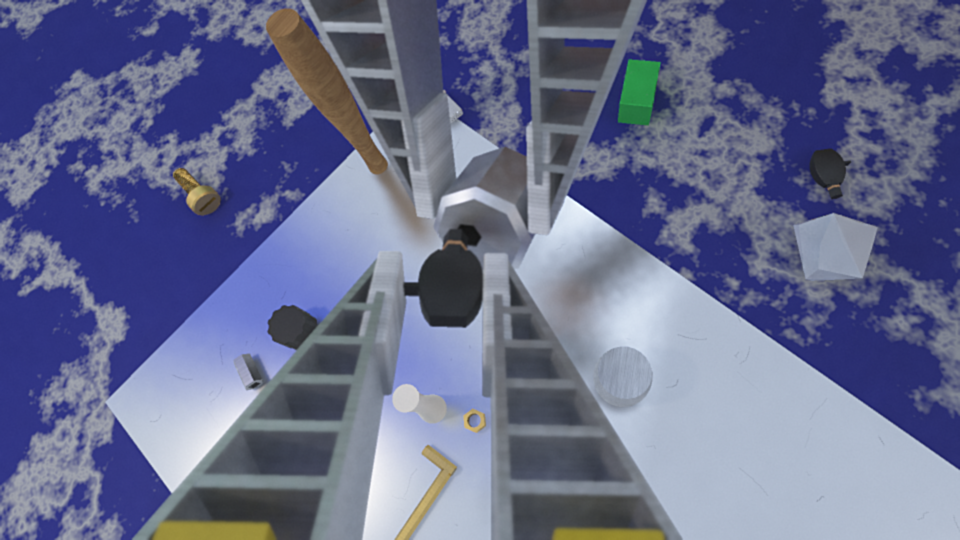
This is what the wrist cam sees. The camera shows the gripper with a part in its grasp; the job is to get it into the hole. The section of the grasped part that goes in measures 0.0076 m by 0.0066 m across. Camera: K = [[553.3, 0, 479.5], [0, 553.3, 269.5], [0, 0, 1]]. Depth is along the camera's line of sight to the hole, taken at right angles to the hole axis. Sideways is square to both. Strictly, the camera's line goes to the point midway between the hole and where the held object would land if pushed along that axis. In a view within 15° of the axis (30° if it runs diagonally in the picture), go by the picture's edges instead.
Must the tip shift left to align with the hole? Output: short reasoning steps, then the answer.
Tip at x=455, y=236, hole at x=468, y=235
Gap along the axis ≈ 1.3 mm
Pushed straight in, it lands at x=457, y=234
Its miss has a component of 9.6 px left
Scale that way ≈ 3.2 px/mm
Offset = 9.6 / 3.2 = 3.0 mm
Answer: no
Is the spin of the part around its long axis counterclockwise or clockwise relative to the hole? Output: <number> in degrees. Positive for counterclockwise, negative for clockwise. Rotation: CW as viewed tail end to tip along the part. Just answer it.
-7
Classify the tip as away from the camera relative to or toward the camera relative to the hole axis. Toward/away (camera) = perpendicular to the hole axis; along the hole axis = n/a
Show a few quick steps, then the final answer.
Tip at x=455, y=236, hole at x=468, y=235
Gap along the axis ≈ 1.3 mm
Pushed straight in, it lands at x=457, y=234
Its miss has a component of 5.2 px away from the camera
Scale that way ≈ 2.39 px/mm
Offset = 5.2 / 2.39 = 2.2 mm
Answer: away
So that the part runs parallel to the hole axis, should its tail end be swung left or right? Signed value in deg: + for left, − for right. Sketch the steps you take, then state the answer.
Tip at x=455, y=236
30 mm back along its center line: x=449, y=309
If it were straight, that would be at x=414, y=297
The difference has a component of 35.8 px right
At about 3.65 px/mm, that's 35.8 / 3.65 = 9.8 mm
Its tail end leans asin(9.8 / 30) = 19° that way, so its tip points left
Answer: 19
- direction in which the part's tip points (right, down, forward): [0.03, -0.71, 0.70]
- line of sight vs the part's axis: 42 deg
